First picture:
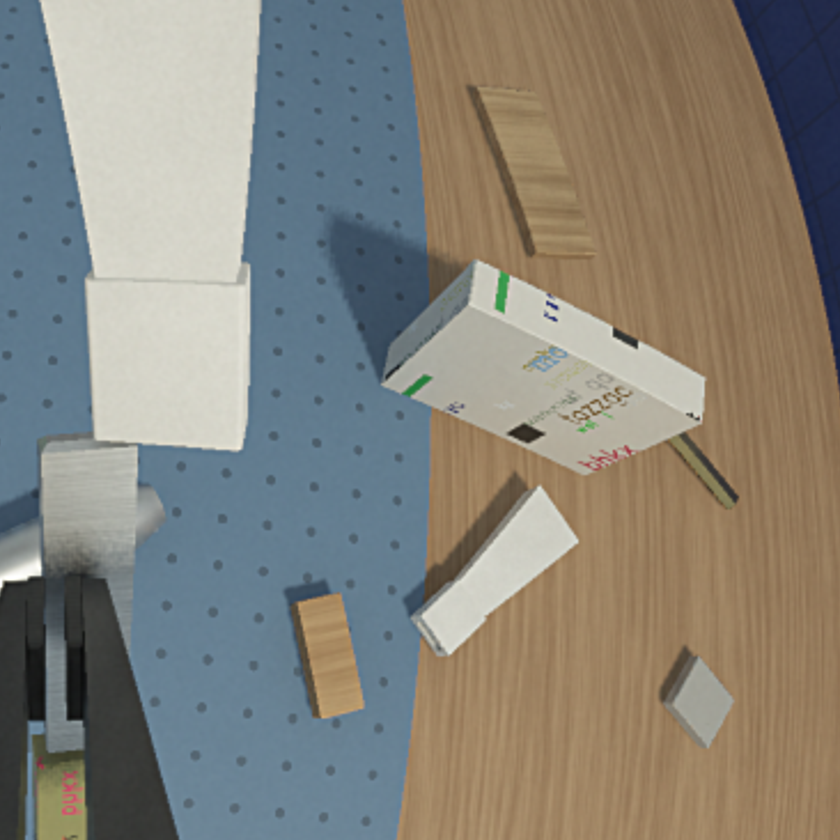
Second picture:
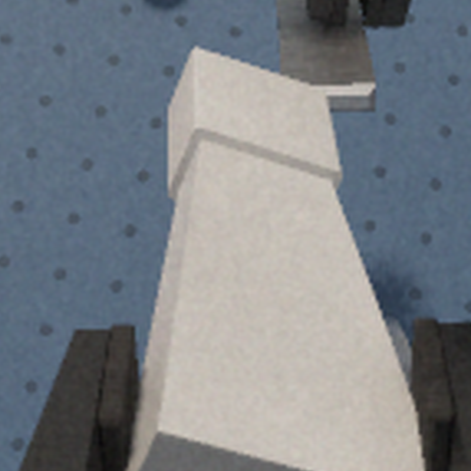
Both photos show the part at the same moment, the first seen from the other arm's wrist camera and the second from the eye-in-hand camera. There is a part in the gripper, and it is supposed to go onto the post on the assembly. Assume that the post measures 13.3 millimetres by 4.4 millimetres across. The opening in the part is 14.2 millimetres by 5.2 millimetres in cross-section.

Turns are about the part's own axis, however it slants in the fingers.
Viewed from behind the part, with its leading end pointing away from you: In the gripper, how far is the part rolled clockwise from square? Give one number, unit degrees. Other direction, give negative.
23
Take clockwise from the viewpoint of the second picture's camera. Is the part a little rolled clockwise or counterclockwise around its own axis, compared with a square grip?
clockwise
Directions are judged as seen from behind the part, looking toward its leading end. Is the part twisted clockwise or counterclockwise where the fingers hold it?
clockwise
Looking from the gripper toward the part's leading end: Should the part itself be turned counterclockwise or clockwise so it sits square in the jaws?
counterclockwise
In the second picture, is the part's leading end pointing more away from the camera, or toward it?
away
